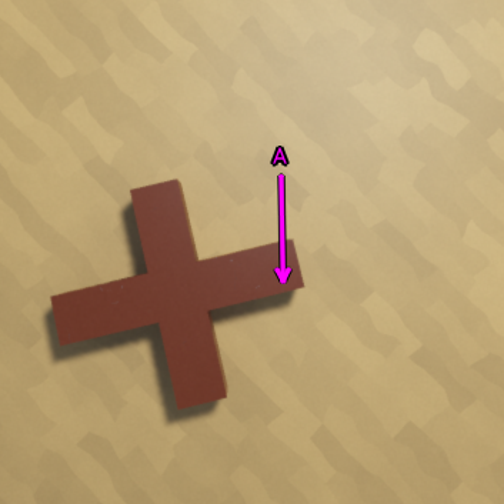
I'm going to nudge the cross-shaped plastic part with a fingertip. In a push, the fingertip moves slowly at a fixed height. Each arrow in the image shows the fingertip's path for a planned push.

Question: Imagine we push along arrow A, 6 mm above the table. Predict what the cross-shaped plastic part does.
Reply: It slides, and turns clockwise by about 20° (seen from above).
